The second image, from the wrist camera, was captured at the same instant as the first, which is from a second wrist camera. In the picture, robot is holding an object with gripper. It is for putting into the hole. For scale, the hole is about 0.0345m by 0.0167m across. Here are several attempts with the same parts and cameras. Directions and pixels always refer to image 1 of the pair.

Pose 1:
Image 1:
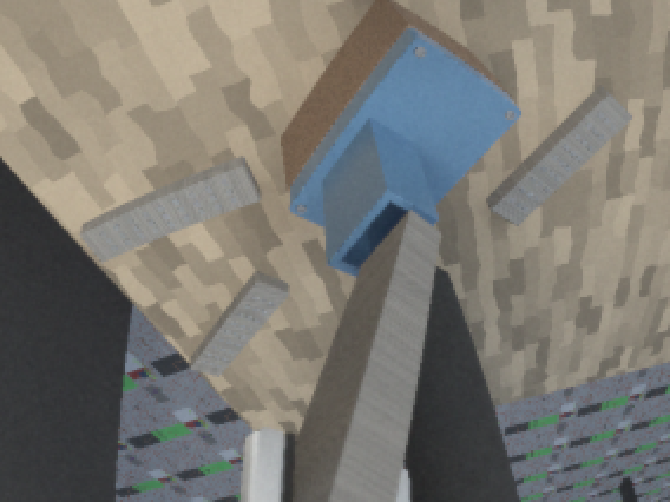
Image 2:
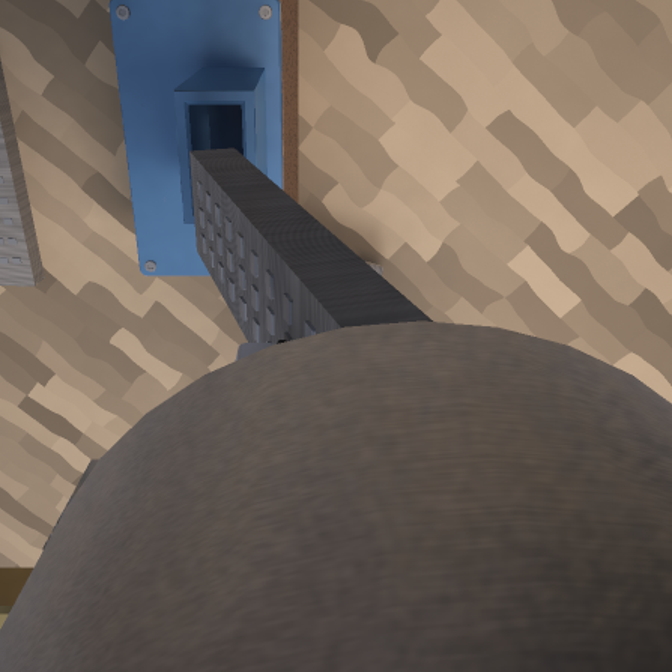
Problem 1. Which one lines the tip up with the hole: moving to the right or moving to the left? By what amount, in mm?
Left, 6.5 mm
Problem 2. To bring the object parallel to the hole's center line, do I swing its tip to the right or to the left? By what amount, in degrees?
Left, 13 degrees
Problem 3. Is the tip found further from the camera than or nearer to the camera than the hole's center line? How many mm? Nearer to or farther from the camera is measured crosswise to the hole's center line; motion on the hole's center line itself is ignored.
Nearer, 6.5 mm
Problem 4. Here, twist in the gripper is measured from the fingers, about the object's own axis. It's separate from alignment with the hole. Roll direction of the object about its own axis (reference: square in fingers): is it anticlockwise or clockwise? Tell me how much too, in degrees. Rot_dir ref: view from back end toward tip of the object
0 degrees
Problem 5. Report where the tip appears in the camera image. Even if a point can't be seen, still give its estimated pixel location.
[399, 247]

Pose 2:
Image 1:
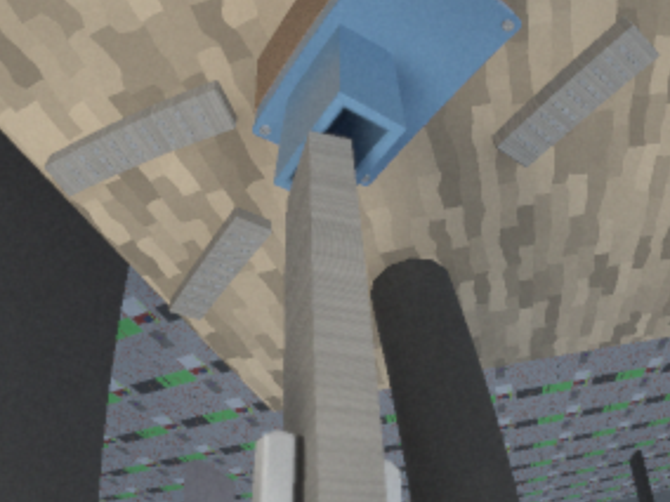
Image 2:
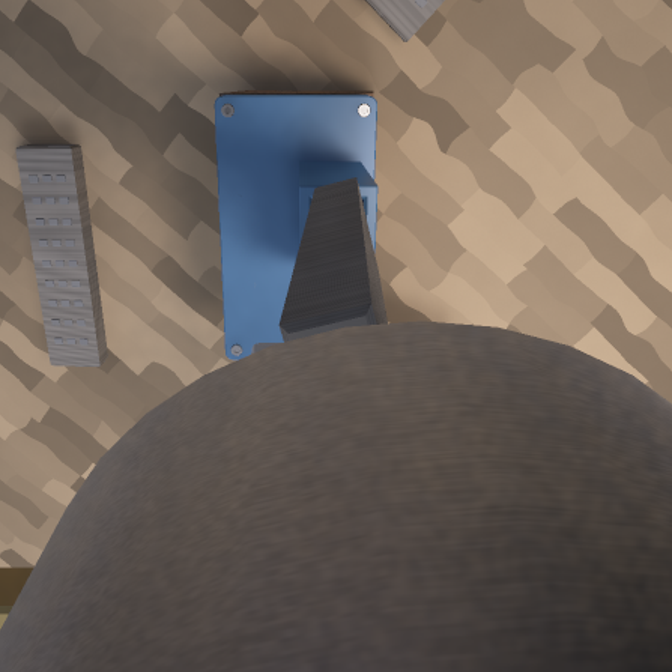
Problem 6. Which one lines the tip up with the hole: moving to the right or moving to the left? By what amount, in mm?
Right, 6.5 mm
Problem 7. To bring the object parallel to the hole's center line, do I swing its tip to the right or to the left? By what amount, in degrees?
Right, 3 degrees
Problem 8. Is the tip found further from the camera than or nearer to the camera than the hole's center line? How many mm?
Further, 5.2 mm
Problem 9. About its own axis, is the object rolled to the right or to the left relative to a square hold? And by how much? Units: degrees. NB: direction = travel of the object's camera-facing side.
Left, 15 degrees
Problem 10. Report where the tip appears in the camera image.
[316, 169]

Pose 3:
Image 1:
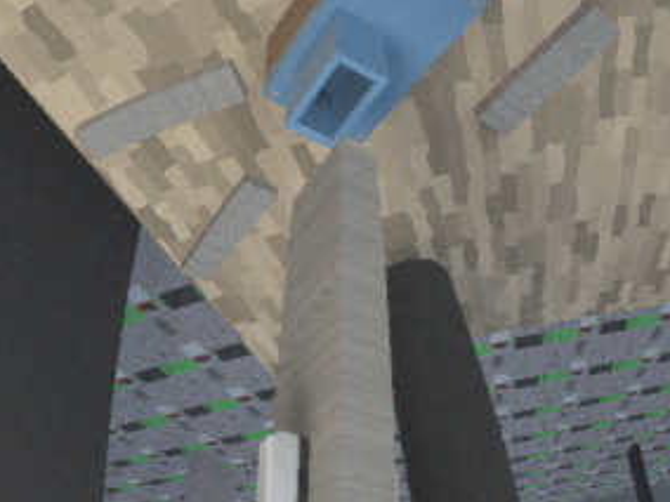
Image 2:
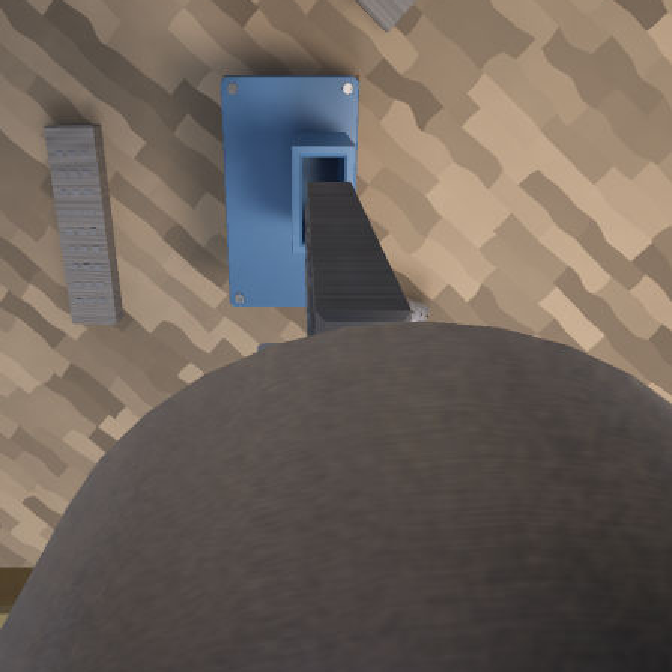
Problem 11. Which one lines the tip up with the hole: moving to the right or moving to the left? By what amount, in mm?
0.0 mm
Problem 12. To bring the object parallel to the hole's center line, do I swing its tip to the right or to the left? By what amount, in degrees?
0 degrees
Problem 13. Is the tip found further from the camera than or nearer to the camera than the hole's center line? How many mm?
0.0 mm
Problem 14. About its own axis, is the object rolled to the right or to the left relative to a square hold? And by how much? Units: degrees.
0 degrees
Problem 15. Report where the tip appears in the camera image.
[333, 176]

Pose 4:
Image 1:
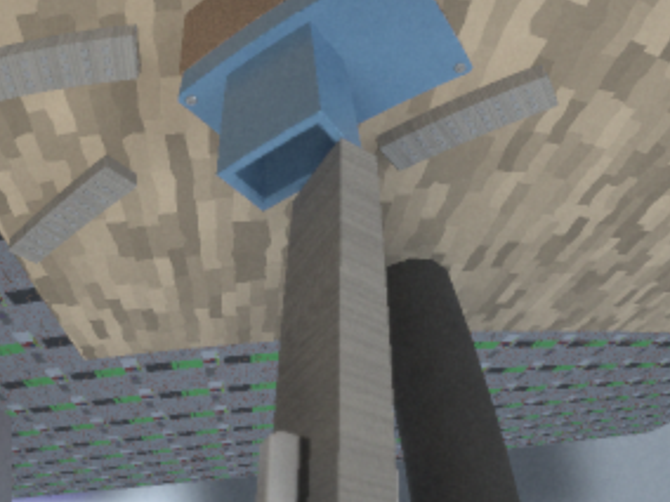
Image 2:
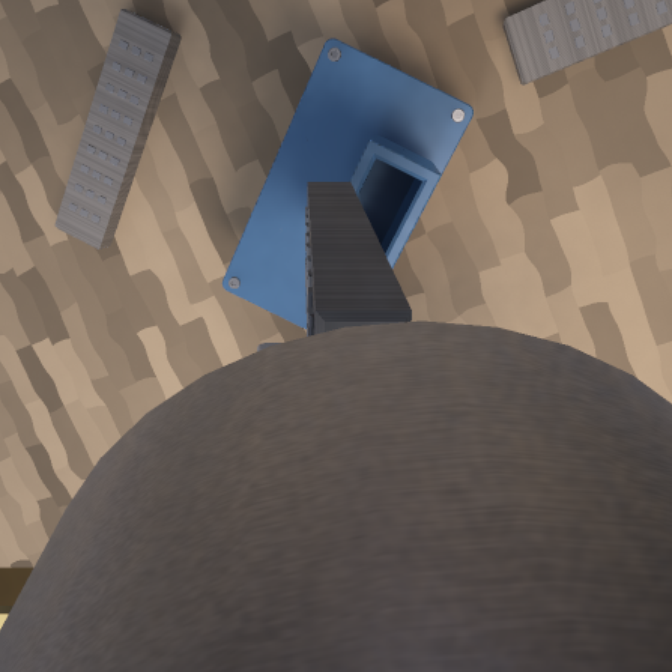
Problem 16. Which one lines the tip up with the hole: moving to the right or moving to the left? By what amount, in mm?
Left, 14.4 mm
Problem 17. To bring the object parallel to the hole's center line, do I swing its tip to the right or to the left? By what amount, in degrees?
Left, 5 degrees
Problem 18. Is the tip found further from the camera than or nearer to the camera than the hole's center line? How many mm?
Further, 5.2 mm
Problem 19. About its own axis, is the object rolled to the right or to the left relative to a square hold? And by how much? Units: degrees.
0 degrees
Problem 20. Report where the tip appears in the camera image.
[333, 176]
